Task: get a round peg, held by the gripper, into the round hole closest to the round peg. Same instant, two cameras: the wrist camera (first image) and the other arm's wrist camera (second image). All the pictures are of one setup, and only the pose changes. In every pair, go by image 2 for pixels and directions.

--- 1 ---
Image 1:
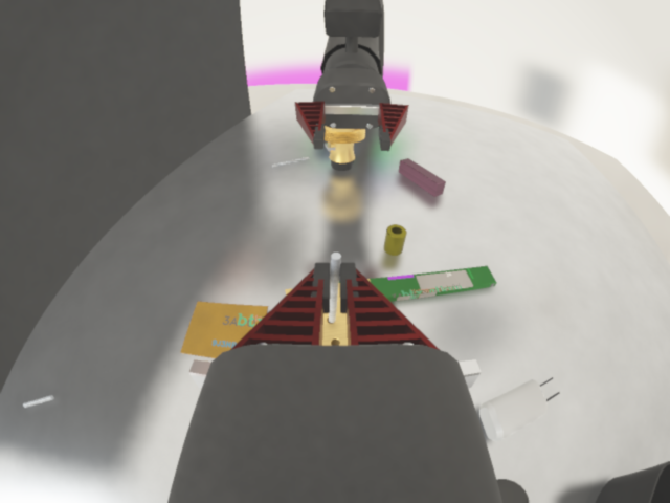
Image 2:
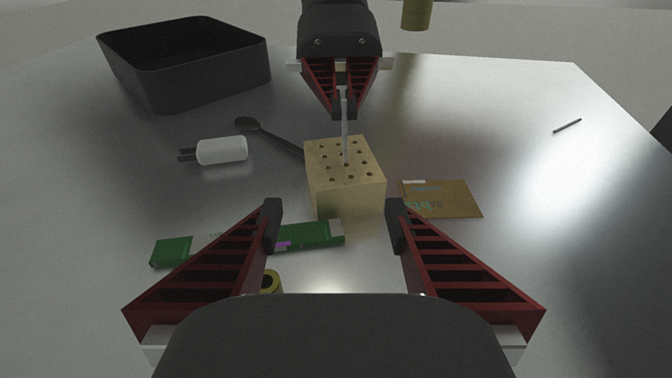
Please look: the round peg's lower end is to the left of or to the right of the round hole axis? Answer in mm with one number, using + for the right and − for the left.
-0.8
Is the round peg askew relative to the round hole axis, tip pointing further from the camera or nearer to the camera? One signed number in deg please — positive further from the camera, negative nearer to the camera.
0
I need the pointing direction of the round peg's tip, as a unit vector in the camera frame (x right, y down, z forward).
[0.05, 0.74, 0.67]

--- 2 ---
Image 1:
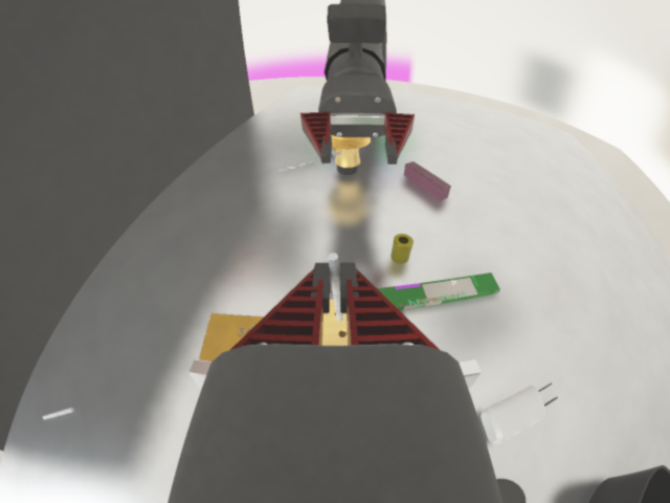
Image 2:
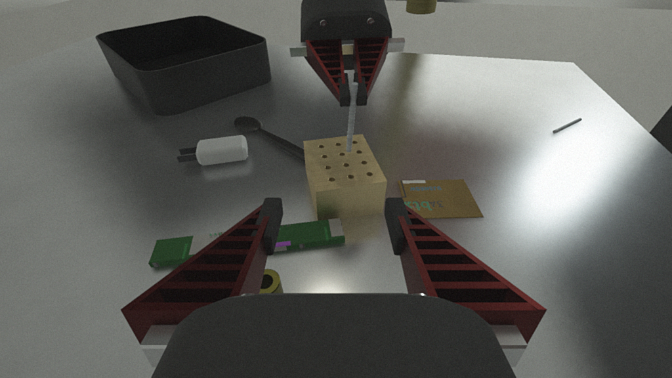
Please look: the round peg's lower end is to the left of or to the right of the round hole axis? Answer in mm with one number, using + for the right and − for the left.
1.5
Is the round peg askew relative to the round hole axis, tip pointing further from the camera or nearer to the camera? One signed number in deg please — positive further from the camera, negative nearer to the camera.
0
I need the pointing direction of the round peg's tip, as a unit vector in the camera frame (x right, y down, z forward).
[-0.04, 0.74, 0.67]

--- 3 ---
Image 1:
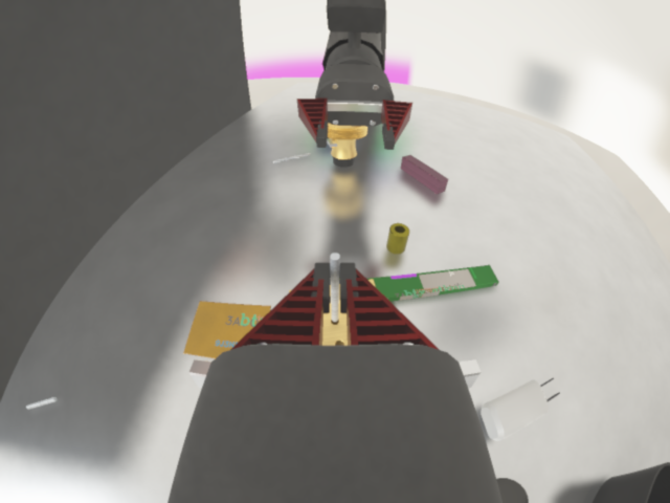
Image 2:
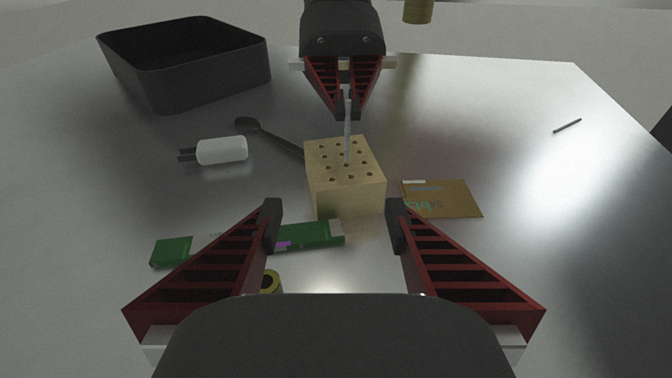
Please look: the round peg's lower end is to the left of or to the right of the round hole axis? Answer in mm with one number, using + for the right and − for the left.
0.1
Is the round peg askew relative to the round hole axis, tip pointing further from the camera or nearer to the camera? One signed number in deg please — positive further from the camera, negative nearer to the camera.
0
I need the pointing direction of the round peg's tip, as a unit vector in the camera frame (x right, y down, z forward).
[0.01, 0.74, 0.67]
